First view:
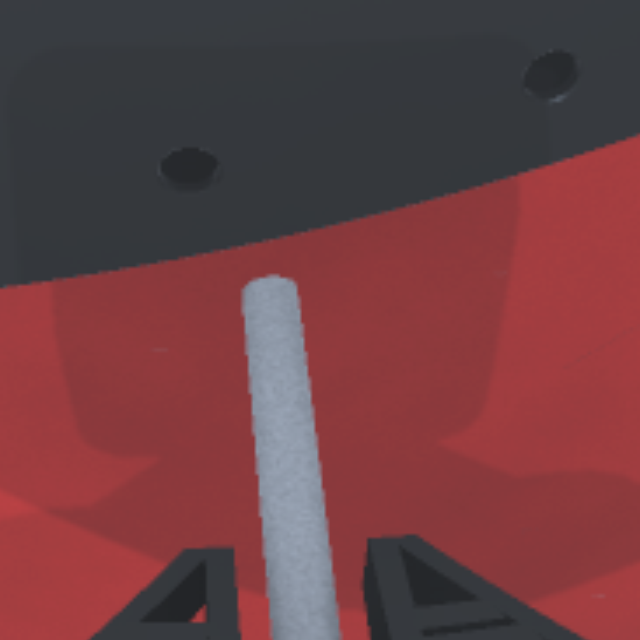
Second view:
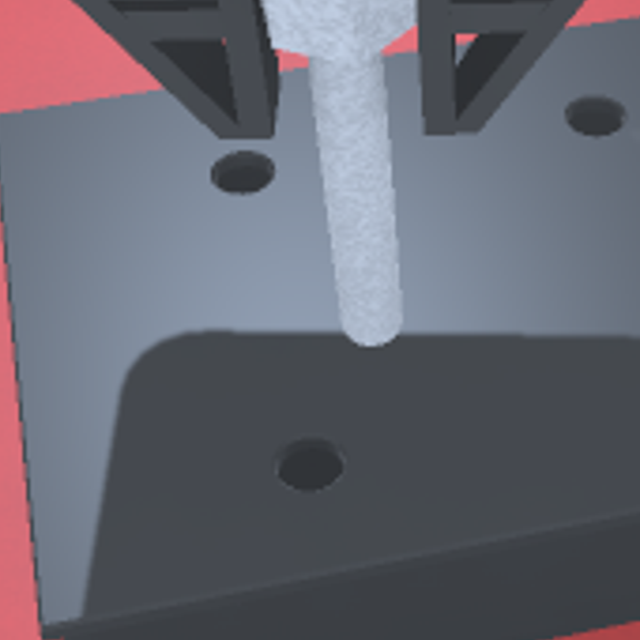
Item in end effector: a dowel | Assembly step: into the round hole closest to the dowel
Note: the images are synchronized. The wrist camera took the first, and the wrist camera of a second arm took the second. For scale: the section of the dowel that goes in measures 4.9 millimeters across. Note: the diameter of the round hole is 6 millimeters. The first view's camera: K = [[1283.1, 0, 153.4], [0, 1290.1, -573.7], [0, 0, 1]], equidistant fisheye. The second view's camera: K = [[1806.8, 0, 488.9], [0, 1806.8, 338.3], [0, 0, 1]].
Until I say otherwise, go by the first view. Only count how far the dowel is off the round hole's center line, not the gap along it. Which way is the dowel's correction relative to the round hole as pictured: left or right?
Left
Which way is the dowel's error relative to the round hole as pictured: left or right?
Right
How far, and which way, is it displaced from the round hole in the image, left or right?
6 mm right
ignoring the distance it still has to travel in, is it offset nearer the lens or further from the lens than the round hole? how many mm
further from the lens, 1 mm
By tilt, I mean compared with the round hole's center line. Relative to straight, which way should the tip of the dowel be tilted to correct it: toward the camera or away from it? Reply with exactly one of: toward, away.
away
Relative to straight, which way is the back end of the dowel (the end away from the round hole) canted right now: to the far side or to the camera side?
Far side
